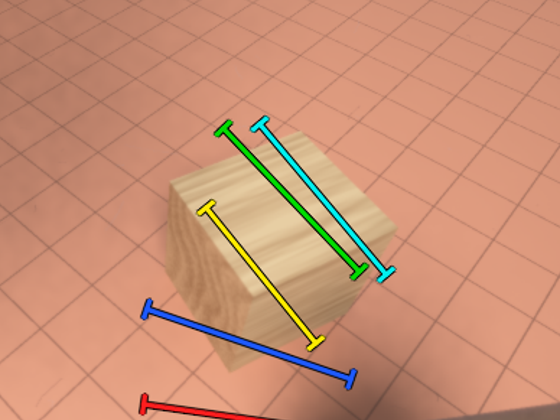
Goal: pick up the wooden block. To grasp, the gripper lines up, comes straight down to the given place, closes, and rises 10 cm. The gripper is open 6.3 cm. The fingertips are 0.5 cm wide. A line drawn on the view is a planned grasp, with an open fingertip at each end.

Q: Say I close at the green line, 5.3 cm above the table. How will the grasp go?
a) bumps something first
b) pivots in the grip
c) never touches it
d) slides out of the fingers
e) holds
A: c
